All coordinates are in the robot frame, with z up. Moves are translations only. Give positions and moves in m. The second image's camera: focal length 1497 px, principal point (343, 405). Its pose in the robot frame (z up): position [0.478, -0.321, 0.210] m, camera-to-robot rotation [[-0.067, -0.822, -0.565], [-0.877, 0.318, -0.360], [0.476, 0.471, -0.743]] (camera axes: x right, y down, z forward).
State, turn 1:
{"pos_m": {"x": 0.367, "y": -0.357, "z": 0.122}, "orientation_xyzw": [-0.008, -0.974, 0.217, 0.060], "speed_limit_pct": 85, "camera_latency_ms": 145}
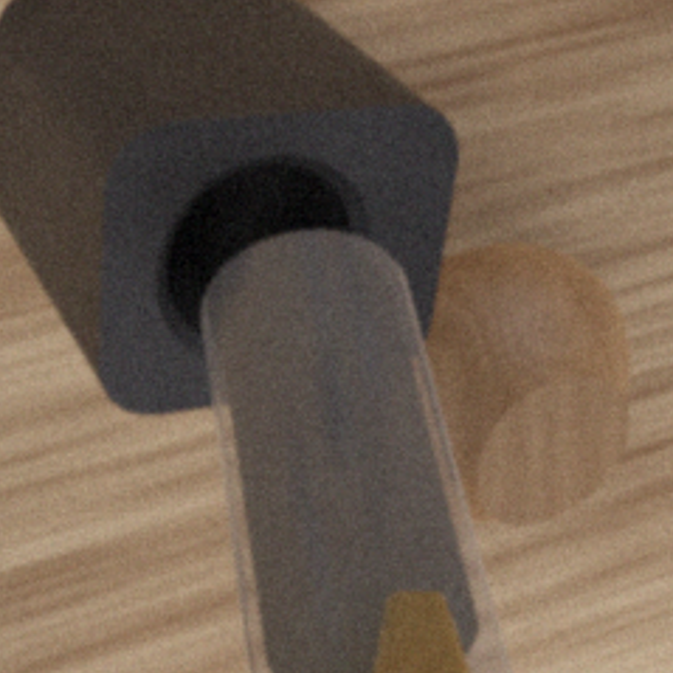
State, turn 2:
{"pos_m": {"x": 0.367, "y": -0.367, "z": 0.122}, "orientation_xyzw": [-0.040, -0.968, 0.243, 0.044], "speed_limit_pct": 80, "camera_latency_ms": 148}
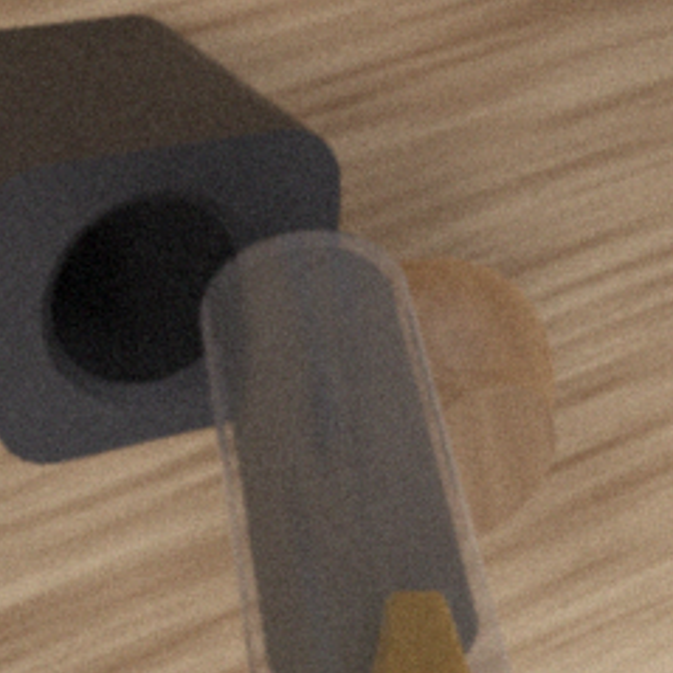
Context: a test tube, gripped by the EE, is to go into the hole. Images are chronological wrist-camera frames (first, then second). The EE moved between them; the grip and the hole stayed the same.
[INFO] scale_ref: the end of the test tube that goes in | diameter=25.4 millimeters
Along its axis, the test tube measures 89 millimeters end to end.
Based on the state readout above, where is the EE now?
{"x": 0.367, "y": -0.367, "z": 0.122}

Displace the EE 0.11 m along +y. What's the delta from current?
{"x": 0.000, "y": 0.110, "z": 0.000}

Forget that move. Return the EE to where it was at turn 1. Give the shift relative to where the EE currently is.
{"x": 0.000, "y": 0.010, "z": 0.000}
